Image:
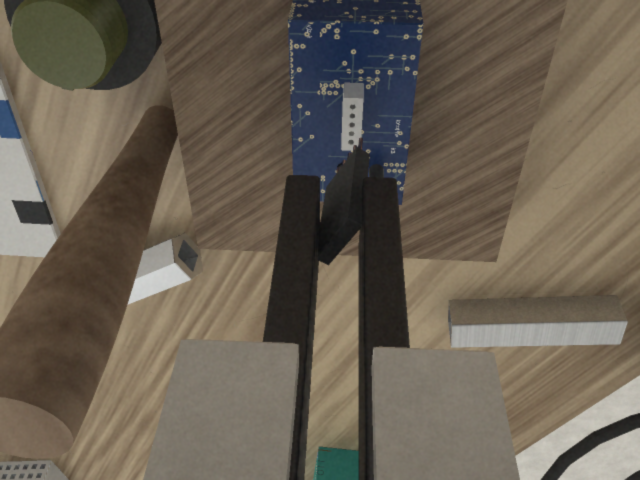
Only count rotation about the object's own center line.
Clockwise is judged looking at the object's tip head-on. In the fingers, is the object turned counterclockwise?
Yes
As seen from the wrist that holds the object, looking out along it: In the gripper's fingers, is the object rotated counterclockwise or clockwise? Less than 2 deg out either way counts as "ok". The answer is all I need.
Clockwise
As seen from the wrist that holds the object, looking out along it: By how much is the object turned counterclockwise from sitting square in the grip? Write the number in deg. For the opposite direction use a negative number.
-29
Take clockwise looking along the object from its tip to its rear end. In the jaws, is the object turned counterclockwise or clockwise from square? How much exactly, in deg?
Counterclockwise, 29 deg
